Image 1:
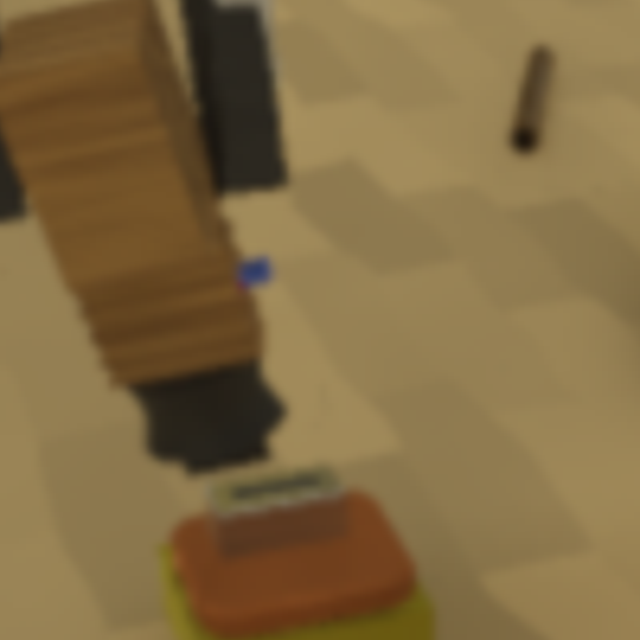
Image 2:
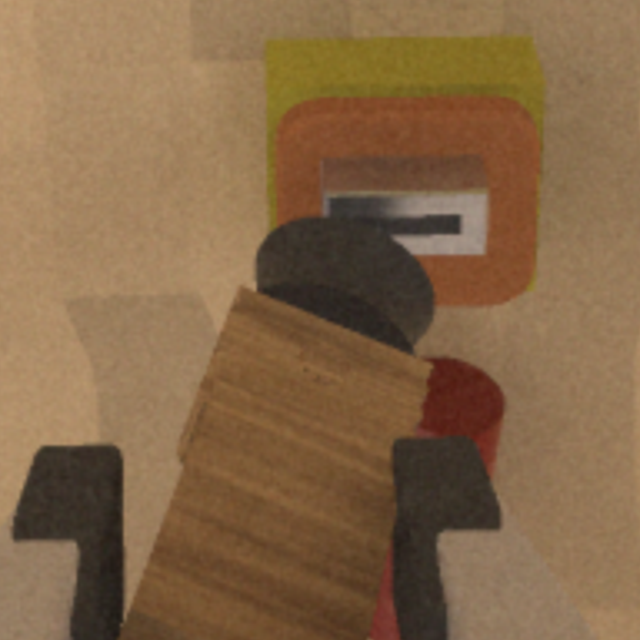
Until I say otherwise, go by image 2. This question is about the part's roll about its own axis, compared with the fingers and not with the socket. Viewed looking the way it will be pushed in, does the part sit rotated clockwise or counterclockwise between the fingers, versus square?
clockwise

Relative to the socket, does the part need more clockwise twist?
No.

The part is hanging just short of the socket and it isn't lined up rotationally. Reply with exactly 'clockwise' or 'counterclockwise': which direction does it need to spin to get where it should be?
counterclockwise

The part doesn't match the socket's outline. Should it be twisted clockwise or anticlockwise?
anticlockwise

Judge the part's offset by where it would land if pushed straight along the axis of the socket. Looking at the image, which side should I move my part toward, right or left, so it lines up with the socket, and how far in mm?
Right, 6 mm

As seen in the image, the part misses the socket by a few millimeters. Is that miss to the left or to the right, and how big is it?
To the left, 6 mm

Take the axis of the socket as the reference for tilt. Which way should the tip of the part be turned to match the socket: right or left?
Left

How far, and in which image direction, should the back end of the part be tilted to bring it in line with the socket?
13.3° to the right

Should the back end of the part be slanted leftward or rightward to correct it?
It should be slanted rightward.

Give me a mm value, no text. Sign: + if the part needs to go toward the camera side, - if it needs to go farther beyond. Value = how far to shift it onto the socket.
-1

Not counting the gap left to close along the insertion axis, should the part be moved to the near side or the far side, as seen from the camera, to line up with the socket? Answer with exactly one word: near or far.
far
